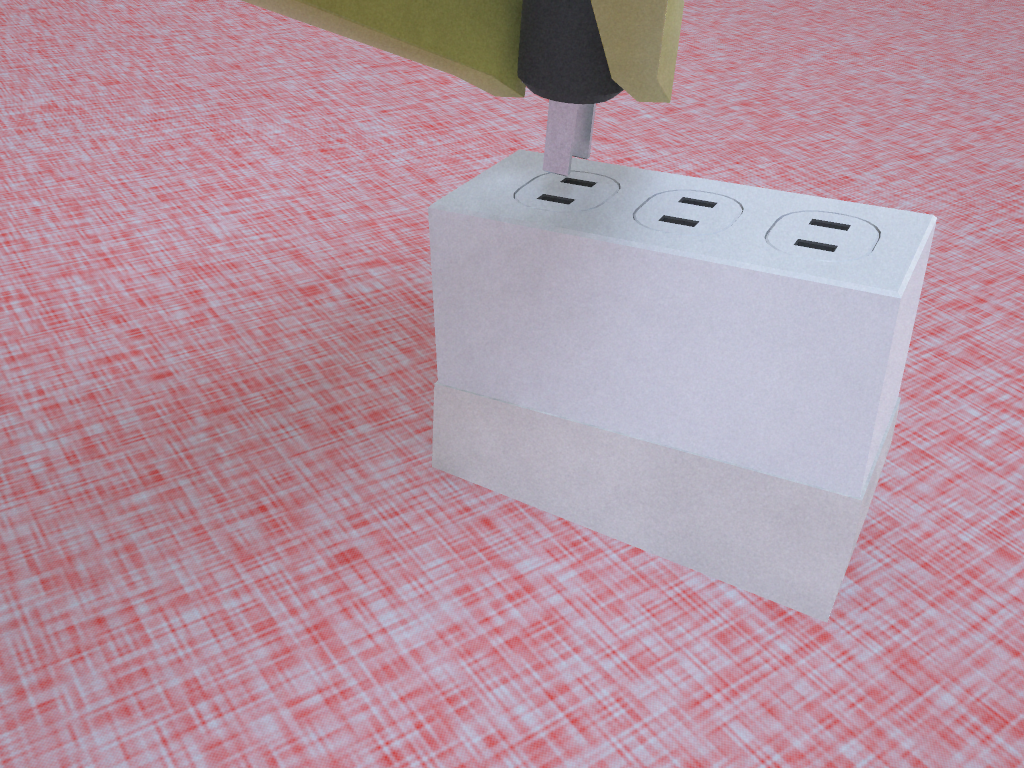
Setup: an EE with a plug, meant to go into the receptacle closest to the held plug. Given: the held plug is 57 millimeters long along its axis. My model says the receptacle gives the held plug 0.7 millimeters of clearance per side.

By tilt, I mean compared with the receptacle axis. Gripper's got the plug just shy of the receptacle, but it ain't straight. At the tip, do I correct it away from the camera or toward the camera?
Toward

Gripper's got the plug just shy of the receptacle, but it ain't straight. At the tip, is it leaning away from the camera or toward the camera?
Away

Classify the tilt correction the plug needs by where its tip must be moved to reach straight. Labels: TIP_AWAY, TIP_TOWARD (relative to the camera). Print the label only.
TIP_TOWARD

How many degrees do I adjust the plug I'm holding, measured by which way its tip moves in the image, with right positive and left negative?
5°

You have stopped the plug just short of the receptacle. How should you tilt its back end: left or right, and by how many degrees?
Left, 5°

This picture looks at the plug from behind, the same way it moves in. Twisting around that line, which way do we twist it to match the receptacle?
Clockwise.
